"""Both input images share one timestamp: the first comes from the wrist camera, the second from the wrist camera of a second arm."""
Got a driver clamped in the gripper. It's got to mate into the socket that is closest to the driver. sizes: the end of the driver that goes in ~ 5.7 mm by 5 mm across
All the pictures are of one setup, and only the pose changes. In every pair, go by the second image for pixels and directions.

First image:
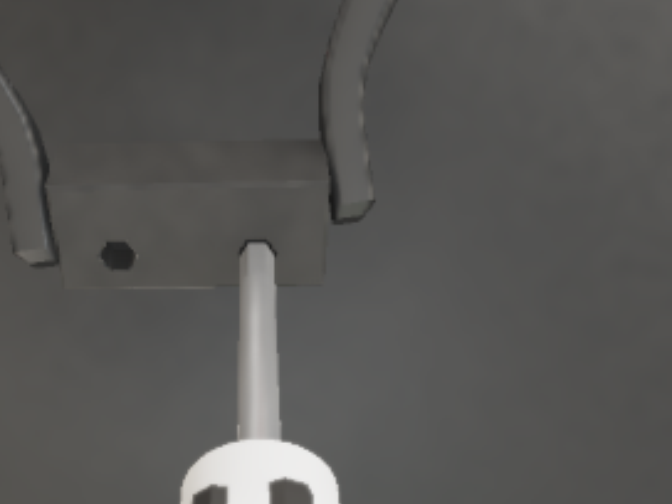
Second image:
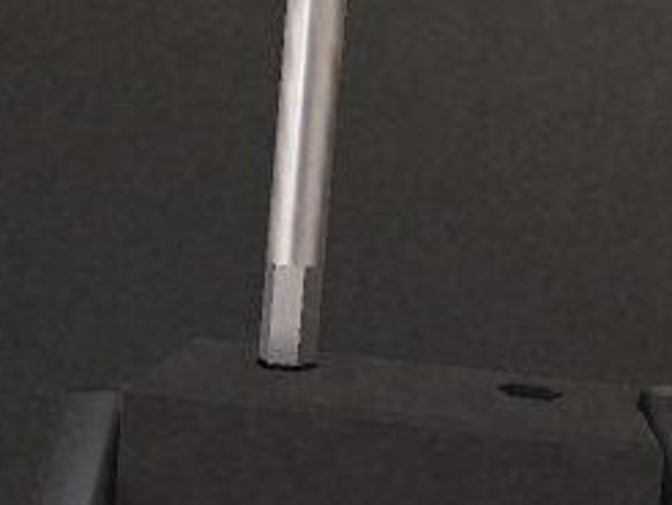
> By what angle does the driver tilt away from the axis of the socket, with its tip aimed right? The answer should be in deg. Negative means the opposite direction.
0
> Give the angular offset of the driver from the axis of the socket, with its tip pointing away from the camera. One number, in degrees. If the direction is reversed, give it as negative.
0
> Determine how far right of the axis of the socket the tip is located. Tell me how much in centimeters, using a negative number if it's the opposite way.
0.00
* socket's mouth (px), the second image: (286,363)
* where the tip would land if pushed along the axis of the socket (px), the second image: (286,363)
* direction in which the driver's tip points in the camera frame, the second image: [-0.08, 1.00, 0.04]

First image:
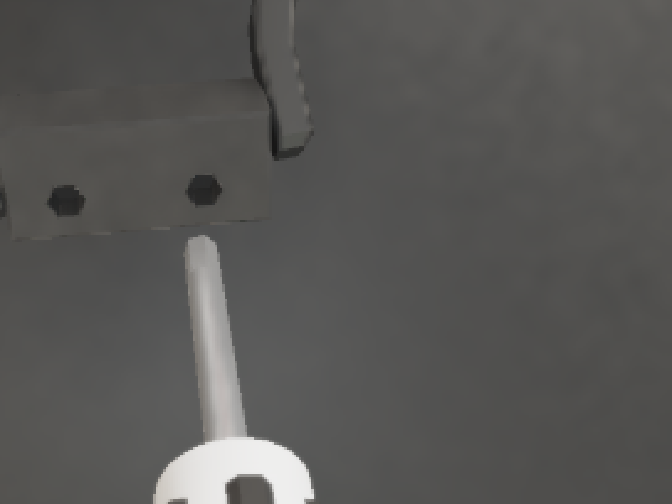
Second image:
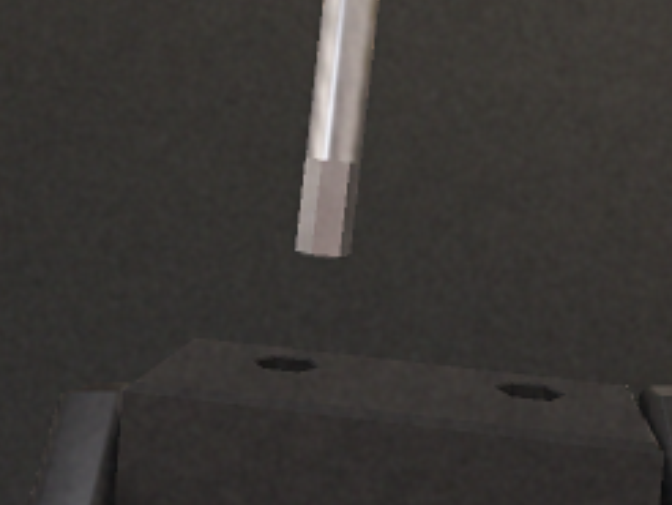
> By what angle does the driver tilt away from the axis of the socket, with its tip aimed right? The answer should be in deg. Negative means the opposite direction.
-2
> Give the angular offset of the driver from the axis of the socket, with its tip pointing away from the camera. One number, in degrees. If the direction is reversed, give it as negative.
-2
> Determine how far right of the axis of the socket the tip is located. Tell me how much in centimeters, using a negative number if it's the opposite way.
0.27
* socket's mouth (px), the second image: (286,363)
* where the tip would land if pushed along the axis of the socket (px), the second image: (314,353)
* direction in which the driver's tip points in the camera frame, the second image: [-0.11, 0.99, 0.00]

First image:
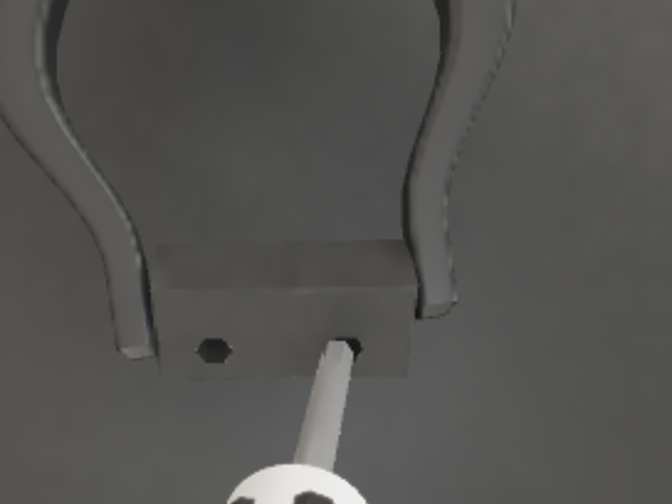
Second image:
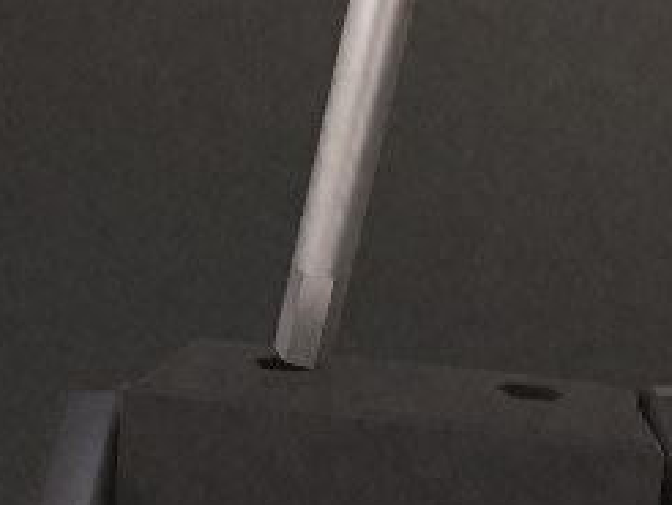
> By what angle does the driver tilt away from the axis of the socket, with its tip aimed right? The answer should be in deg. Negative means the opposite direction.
-7
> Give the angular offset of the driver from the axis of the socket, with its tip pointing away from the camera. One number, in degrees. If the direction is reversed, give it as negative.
16
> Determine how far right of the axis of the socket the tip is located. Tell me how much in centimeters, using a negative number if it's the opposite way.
0.14
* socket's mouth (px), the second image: (286,363)
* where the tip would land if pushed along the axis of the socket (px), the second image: (300,364)
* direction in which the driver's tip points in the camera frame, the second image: [-0.22, 0.93, 0.29]
